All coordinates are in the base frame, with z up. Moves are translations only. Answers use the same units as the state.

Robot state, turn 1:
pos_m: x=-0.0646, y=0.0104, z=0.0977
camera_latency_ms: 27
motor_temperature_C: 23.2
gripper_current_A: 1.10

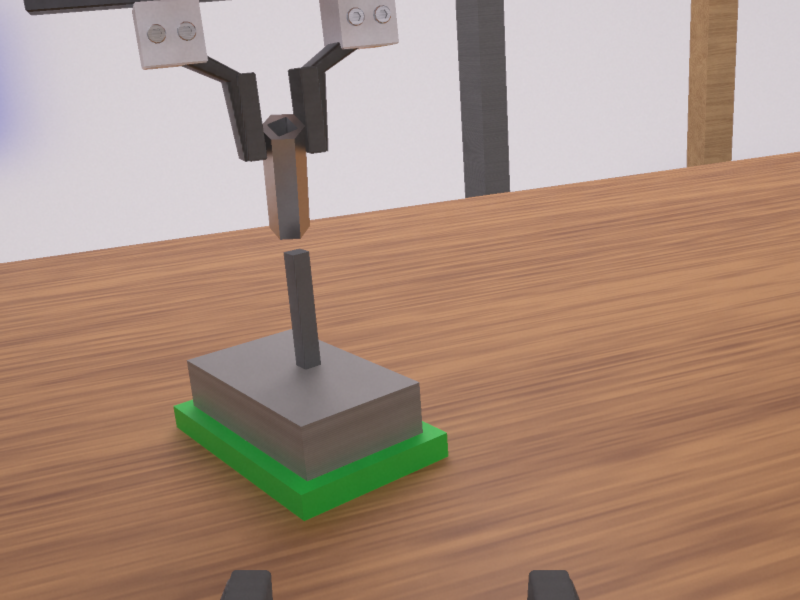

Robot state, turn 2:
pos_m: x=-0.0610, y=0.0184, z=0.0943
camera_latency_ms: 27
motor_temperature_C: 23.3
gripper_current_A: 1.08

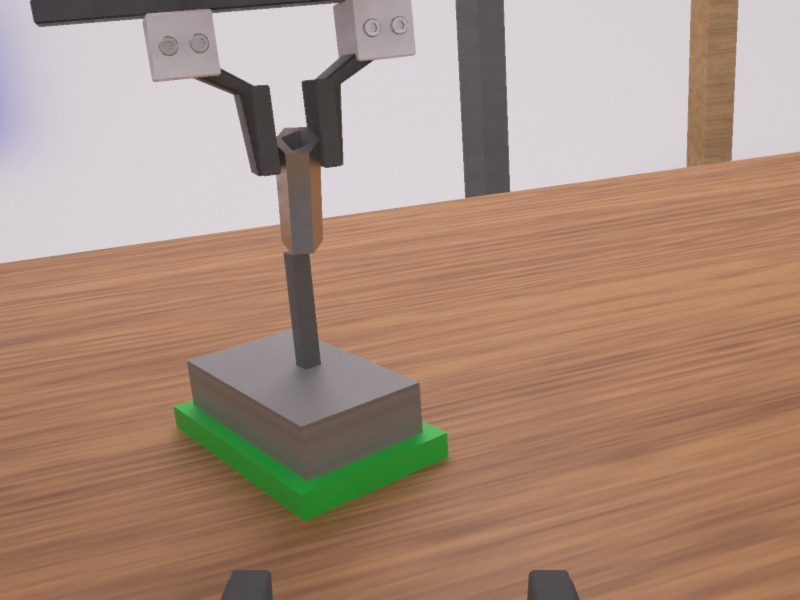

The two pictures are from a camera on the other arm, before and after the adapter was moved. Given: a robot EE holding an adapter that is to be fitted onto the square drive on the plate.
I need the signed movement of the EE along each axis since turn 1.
x=0.0036, y=0.0080, z=-0.0034
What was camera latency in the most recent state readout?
27 ms
